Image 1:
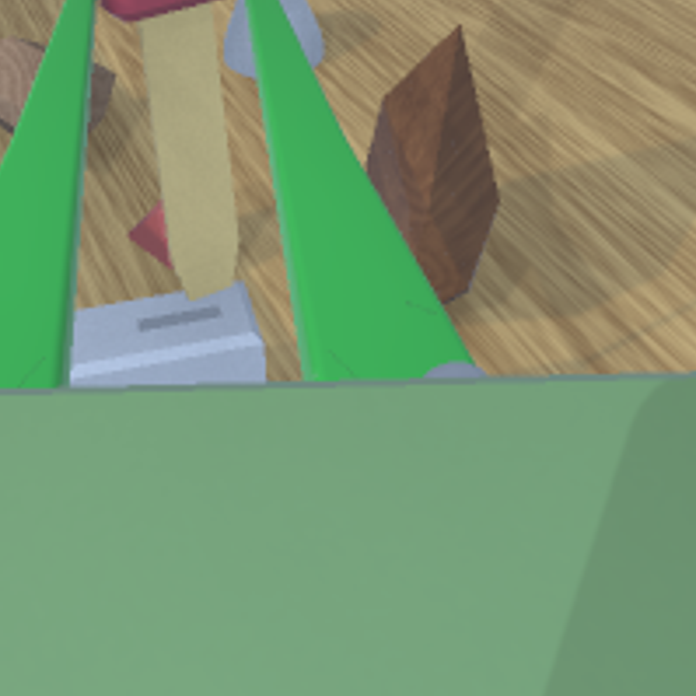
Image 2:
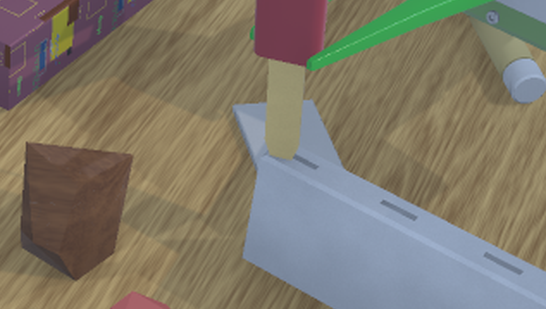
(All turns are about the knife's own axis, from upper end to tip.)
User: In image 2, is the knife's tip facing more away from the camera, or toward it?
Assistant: away

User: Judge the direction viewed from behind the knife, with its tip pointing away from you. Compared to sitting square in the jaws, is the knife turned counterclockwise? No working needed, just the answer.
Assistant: yes
